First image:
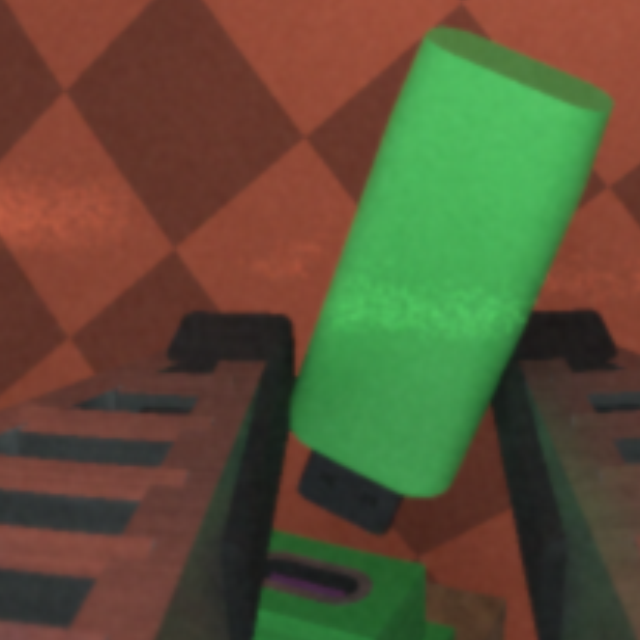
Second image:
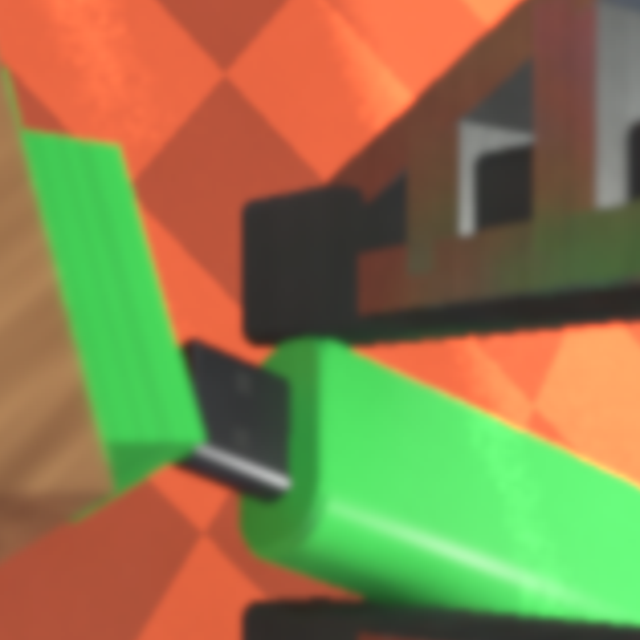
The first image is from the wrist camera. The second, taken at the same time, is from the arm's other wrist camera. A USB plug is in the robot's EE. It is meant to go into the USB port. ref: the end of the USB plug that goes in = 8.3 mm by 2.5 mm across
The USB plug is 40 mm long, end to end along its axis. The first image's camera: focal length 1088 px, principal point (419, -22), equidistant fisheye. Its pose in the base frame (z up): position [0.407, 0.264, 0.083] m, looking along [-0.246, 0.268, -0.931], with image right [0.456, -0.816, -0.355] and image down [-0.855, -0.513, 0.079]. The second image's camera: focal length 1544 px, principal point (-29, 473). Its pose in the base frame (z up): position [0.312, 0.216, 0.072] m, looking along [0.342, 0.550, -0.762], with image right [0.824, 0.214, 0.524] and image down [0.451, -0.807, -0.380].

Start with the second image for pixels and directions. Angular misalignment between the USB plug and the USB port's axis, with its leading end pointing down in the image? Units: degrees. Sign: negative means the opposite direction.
-18
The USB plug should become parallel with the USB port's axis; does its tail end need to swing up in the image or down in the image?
Up
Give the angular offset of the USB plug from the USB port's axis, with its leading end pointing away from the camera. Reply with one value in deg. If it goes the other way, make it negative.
10
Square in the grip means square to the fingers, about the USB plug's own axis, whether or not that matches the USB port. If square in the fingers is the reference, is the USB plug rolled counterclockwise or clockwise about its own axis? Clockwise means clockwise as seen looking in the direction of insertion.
Clockwise
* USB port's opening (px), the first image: (306, 577)
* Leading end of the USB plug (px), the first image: (342, 510)
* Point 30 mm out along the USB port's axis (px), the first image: (292, 242)
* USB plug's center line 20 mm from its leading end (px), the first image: (423, 314)
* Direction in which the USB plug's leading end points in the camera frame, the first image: [-0.32, 0.92, 0.21]
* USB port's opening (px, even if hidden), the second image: (96, 337)
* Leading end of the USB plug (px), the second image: (180, 399)
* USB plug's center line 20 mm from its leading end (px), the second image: (444, 510)
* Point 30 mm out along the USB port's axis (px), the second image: (464, 361)
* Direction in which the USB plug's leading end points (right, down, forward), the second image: [-0.85, -0.32, -0.41]
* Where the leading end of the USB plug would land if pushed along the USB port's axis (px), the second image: (88, 396)
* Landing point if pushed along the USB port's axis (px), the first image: (344, 573)
